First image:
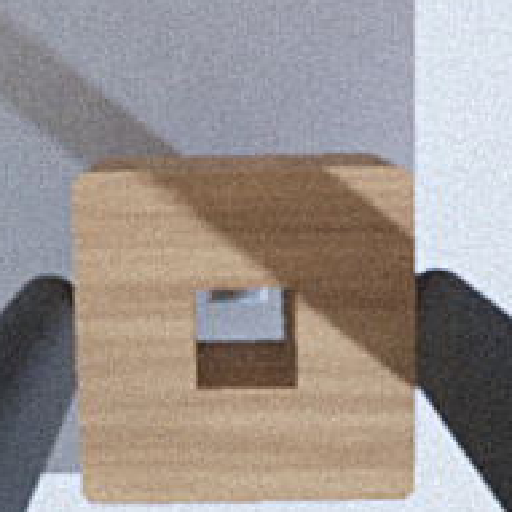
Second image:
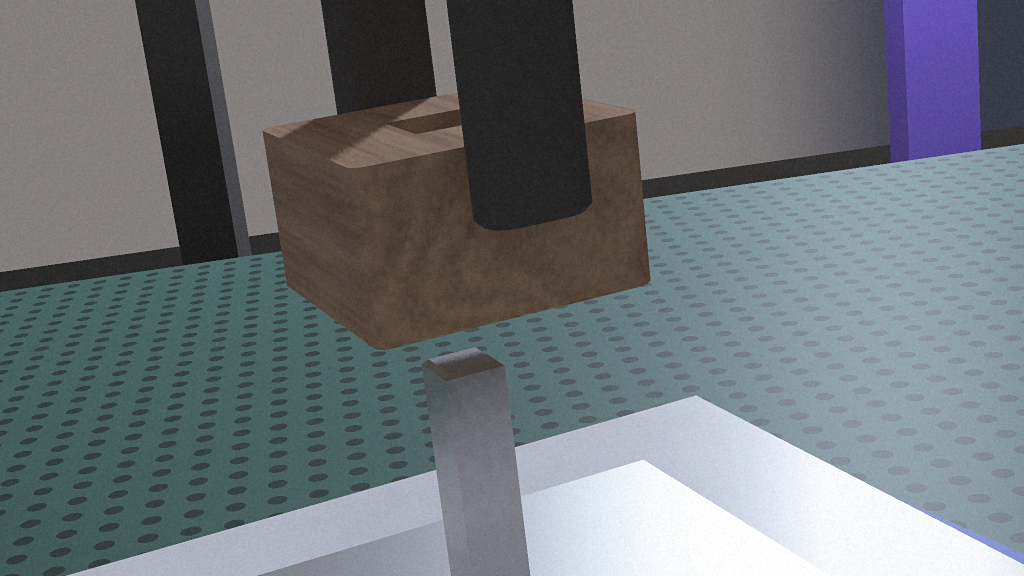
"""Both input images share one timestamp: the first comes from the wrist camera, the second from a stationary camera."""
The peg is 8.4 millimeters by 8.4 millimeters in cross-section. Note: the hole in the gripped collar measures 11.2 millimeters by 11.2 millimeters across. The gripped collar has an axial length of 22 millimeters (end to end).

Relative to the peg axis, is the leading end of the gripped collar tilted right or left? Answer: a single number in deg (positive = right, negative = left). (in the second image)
0
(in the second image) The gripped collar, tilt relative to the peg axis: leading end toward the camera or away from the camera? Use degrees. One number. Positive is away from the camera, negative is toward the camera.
0
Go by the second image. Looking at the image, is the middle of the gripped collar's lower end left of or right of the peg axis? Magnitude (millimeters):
right, 1.2 mm
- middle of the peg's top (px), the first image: [236, 273]
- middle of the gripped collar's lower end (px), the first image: [238, 297]
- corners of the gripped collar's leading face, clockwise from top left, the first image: [91, 157], [381, 152], [382, 434], [99, 439]
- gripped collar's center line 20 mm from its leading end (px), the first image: [244, 334]
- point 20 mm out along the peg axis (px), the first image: [241, 304]
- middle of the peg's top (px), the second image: [462, 359]
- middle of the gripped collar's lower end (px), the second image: [461, 284]
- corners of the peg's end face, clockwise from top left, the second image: [428, 359], [475, 347], [496, 359], [448, 372]
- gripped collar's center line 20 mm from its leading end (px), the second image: [442, 134]
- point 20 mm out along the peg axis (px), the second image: [443, 213]
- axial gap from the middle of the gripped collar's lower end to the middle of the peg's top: 10.2 mm
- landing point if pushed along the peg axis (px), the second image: [470, 357]
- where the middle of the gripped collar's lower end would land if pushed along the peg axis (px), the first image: [236, 282]
